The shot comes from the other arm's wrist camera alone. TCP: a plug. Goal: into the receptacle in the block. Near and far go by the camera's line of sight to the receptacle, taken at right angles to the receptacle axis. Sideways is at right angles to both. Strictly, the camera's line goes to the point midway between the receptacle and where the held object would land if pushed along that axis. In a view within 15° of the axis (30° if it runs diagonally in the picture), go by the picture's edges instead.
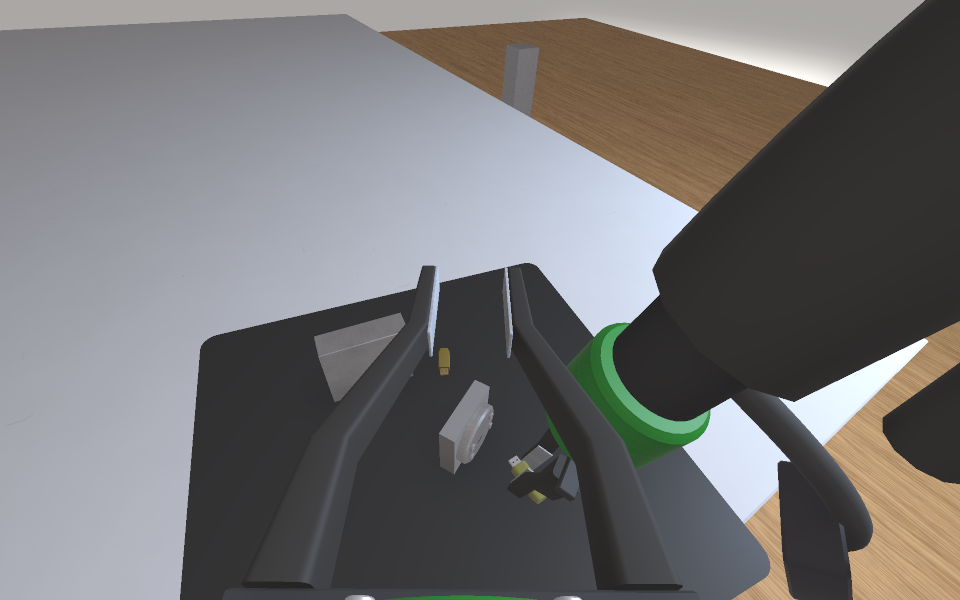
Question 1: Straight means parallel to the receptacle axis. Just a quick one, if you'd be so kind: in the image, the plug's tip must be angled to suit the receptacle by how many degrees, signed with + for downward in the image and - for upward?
+24°
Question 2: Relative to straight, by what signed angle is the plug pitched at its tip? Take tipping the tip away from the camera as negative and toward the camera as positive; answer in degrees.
-15°
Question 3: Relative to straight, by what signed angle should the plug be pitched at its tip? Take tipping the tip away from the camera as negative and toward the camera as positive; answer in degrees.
+15°
